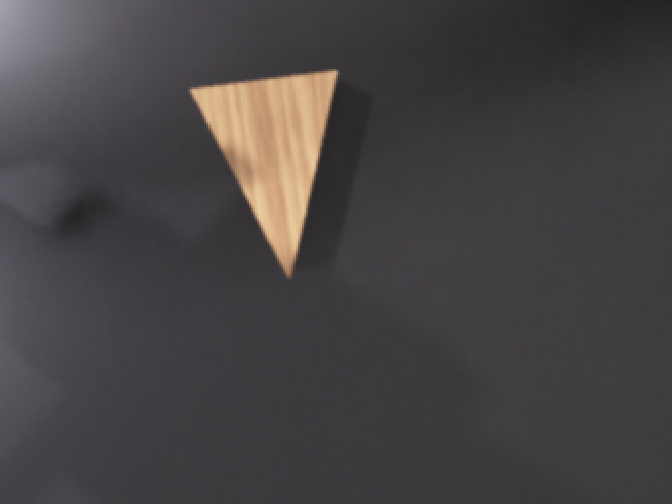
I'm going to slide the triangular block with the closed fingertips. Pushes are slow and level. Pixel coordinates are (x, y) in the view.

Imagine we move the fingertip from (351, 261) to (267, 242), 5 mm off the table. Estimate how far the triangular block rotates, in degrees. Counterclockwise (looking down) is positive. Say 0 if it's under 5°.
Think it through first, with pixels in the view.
In the view, it goes mostly left.
The center of mass is at (273, 147).
The push's line passes below the center of mass.
Pushing left, below the center of mass, turns it clockwise.
Answer: -31
